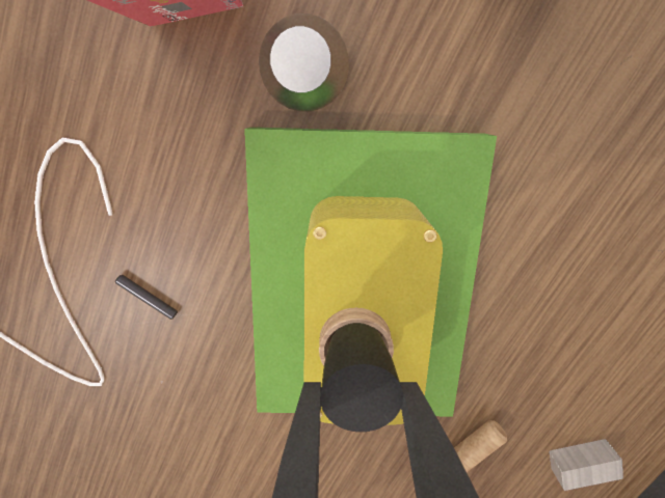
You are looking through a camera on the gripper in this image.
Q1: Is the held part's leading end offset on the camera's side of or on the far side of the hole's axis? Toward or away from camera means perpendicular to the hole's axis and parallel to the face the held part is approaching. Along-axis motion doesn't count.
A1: Camera's side

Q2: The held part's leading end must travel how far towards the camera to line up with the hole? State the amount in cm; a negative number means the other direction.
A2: -0.45

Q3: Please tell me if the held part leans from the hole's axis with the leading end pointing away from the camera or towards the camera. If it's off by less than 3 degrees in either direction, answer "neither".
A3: neither

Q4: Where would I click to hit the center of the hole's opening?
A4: (356, 351)

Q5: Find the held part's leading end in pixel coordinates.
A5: (356, 345)

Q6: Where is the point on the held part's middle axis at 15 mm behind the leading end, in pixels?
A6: (358, 370)

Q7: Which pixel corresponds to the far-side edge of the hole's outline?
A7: (359, 378)

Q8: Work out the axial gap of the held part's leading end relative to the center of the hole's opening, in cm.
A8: 0.29

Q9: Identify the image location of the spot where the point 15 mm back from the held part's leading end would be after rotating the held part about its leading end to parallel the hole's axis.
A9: (358, 370)

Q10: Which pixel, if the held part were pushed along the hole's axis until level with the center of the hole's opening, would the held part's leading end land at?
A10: (356, 341)
